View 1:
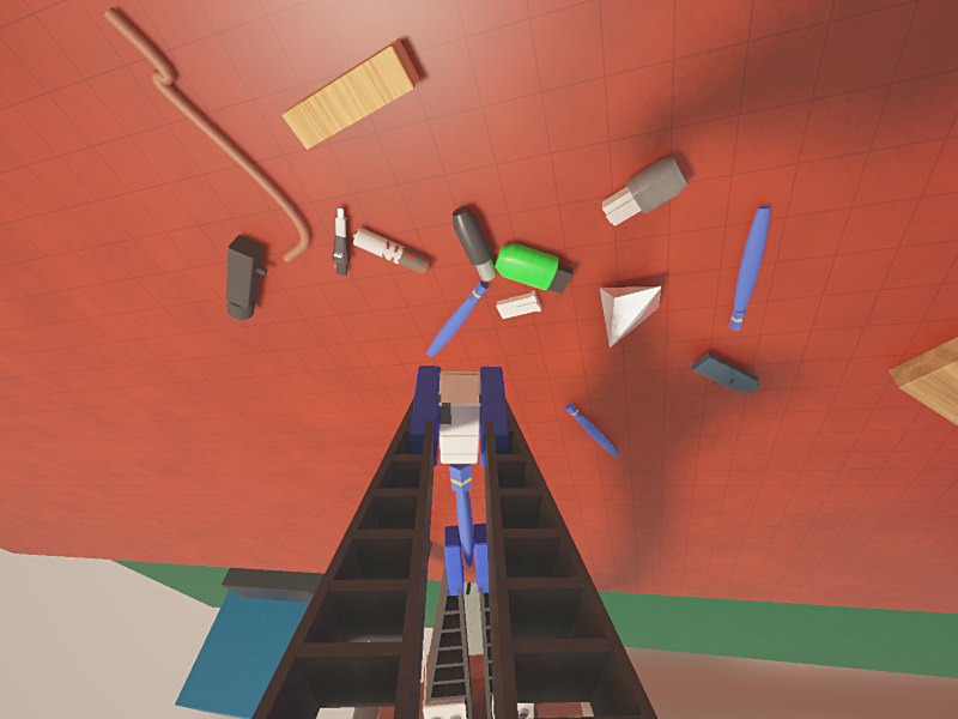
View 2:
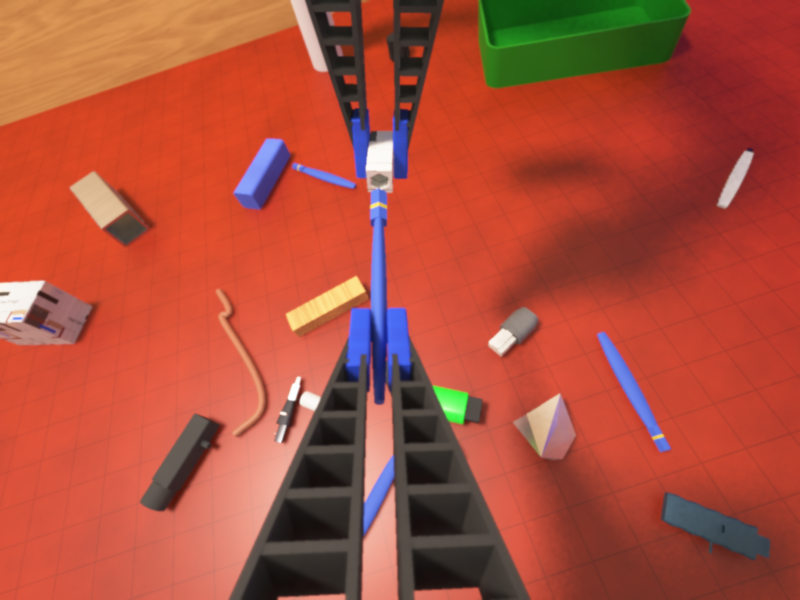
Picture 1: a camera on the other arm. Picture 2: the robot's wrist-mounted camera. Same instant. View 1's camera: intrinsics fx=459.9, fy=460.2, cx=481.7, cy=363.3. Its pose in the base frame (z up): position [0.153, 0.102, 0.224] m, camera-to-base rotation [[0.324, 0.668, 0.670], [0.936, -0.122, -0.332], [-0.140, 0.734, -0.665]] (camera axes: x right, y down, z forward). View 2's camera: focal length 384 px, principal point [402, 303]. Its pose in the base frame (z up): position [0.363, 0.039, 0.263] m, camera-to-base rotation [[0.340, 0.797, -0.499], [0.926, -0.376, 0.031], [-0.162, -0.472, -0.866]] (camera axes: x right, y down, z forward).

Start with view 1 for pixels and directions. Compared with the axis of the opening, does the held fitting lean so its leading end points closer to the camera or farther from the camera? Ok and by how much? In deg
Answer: closer, 2.0°
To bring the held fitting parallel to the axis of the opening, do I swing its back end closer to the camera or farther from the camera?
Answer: closer
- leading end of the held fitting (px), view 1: [459, 460]
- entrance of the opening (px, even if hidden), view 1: [459, 445]
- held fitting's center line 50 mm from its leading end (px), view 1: [466, 532]
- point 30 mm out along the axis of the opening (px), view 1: [458, 500]
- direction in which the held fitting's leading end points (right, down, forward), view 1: [-0.01, -0.67, -0.74]
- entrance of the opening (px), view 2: [379, 181]
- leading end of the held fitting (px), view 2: [378, 194]
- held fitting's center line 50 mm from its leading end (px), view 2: [379, 312]
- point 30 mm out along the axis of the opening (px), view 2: [374, 241]
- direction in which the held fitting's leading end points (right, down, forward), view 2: [-0.03, -0.87, 0.49]
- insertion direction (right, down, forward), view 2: [0.02, -0.86, 0.52]
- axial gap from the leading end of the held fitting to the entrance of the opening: 7.1 mm
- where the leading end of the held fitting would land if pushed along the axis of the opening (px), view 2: [379, 181]
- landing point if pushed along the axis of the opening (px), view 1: [459, 445]
